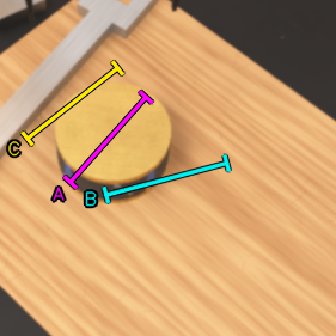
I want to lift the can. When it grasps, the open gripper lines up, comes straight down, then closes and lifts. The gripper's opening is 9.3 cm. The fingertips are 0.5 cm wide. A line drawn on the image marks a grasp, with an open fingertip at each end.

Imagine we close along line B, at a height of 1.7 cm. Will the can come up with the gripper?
No
